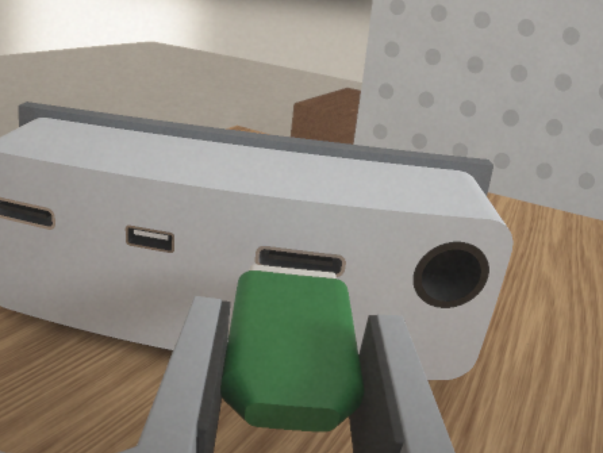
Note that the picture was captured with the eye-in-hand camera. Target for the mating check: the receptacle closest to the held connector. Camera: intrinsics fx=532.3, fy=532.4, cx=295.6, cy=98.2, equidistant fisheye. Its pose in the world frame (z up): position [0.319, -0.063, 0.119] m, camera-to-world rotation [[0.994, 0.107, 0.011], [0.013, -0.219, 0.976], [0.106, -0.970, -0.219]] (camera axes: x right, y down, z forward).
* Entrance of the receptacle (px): (300, 261)
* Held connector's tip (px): (292, 275)
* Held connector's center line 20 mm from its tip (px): (292, 326)
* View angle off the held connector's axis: 33 degrees
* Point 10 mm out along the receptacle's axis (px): (297, 282)
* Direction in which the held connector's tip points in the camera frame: [0.00, -0.23, 0.97]
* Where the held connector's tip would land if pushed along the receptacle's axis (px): (294, 257)

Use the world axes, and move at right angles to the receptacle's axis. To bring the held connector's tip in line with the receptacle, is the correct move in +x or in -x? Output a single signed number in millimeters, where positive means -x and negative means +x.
-1.5

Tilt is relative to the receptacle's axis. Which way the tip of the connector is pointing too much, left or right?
It points too much to the left.

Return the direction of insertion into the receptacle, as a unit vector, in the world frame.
[0.05, 1.00, 0.00]

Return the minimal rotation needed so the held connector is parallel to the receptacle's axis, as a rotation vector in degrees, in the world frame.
[-1, 0, -4]

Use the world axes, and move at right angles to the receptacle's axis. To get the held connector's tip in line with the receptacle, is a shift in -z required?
Yes

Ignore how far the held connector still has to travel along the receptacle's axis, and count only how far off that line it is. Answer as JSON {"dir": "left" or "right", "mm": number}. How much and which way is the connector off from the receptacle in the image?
{"dir": "left", "mm": 1.5}

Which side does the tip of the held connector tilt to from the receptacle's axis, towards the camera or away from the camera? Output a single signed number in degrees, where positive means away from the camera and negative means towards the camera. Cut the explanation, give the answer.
-1

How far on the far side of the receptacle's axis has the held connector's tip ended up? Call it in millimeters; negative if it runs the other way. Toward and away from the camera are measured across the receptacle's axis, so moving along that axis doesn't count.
-1.0

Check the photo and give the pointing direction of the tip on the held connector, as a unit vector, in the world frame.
[-0.02, 1.00, 0.01]

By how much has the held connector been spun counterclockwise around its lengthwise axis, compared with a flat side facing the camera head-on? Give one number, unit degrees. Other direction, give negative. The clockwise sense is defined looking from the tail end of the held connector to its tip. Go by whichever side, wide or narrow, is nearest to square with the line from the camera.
-7
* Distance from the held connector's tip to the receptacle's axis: 1.8 mm
